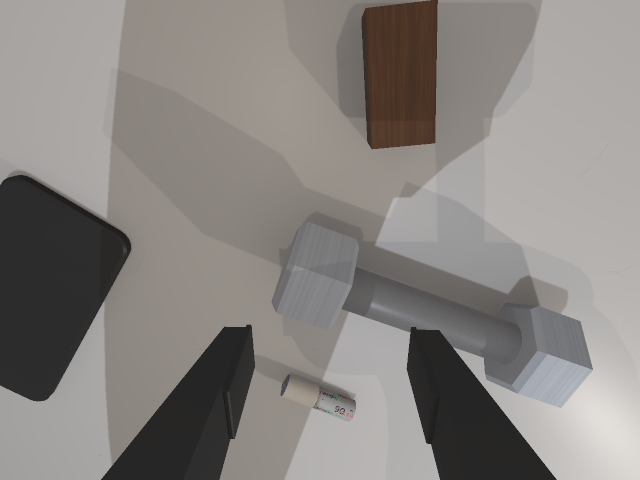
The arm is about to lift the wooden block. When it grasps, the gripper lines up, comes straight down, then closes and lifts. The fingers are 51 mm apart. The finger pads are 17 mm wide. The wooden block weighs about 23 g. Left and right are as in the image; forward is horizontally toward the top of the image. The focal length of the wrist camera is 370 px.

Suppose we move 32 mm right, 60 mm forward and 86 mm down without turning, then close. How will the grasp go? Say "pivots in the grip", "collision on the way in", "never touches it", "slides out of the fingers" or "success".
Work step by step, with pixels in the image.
Open fingertips: [346, 130] and [452, 130]
Their height above the table: 12 mm
Way in: clear.
The fingers overlap it by 12 mm from their tips.
Width at the pads: 29 mm
Once gripped, the pads press on it head-on.
Weight: about 23 g
Center of mass: [397, 80], 23 mm horizontally from the middle of where it's gripped
The pads can hold that.
Answer: success

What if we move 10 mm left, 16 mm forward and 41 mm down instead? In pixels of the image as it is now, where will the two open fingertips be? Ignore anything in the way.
[246, 249] and [368, 250]

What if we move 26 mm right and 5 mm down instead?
[331, 338] and [482, 340]
